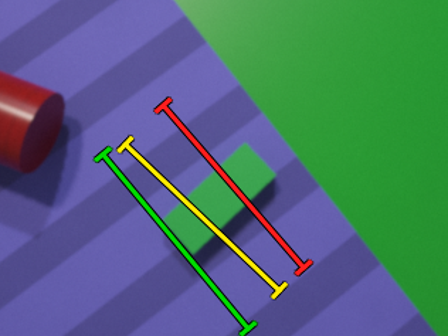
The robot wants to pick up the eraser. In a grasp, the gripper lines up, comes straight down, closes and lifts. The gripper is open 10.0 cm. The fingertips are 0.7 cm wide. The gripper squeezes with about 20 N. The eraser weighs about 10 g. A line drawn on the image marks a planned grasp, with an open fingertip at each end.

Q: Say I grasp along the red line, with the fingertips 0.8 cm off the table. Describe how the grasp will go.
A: It's held firmly, and lifts cleanly.
